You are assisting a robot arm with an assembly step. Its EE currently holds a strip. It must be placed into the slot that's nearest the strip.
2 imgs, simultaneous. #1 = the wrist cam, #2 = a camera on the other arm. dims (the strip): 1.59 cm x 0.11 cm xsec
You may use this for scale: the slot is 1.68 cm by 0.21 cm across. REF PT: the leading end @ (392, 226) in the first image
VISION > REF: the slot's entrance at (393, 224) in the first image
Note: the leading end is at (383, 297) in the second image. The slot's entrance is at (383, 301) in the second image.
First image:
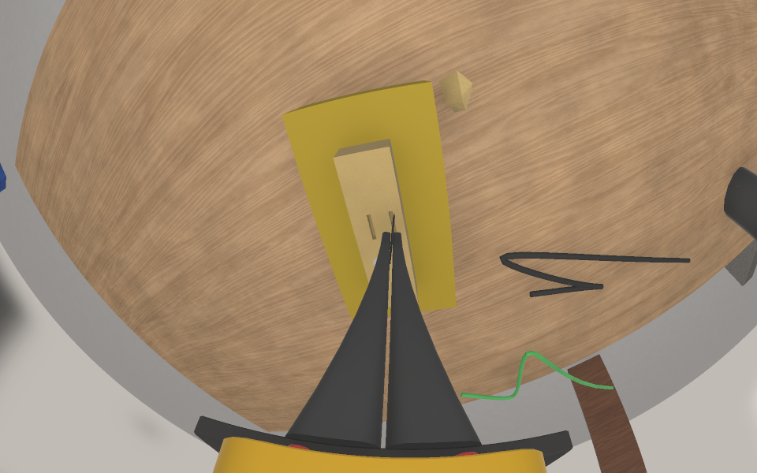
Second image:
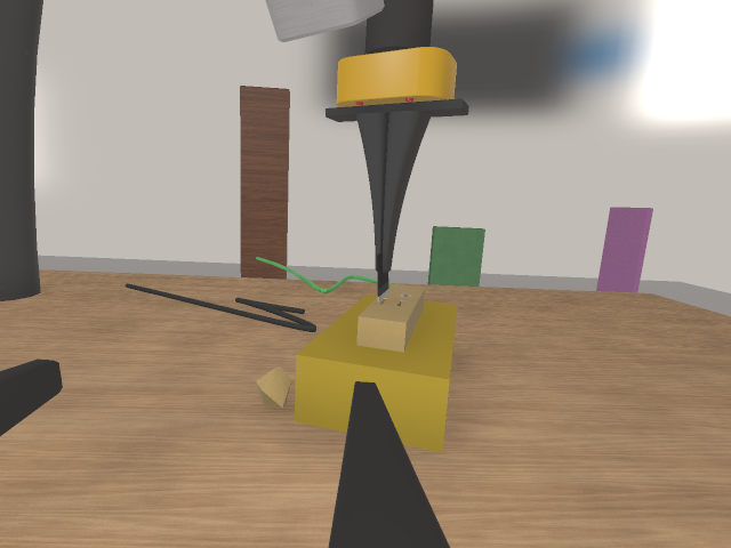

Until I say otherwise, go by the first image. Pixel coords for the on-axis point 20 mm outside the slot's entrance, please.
(392, 243)
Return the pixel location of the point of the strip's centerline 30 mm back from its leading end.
(391, 244)
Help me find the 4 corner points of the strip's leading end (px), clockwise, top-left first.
(393, 213), (395, 213), (392, 240), (390, 239)
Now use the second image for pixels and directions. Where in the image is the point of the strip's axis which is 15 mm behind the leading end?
(383, 278)
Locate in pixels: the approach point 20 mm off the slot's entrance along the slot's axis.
(384, 274)
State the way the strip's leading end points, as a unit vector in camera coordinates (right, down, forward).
[0.05, 0.92, 0.39]
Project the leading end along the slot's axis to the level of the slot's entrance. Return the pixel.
(383, 301)
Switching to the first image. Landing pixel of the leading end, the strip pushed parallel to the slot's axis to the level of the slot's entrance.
(392, 224)
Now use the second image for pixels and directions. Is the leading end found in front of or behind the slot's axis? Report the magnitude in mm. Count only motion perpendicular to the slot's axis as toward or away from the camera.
In front, 0.1 mm
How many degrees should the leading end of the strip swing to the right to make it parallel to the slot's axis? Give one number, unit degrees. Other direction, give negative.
-4
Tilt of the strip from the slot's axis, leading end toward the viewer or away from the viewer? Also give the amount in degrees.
Away, 13°
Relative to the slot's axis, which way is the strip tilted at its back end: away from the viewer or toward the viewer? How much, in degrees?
Toward, 13°
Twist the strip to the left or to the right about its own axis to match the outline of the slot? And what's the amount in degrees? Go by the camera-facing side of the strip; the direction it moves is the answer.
Right, 15°
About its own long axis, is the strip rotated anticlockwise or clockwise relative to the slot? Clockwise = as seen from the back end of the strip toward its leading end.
Clockwise
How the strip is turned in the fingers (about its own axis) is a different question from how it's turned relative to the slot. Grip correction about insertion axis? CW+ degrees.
-4°
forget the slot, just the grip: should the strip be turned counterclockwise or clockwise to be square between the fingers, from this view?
counterclockwise
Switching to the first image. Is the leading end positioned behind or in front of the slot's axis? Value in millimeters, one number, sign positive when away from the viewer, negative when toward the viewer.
-0.1
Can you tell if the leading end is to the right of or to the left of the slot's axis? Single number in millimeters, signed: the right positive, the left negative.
-0.1
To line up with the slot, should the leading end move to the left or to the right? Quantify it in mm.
Right, 0.1 mm
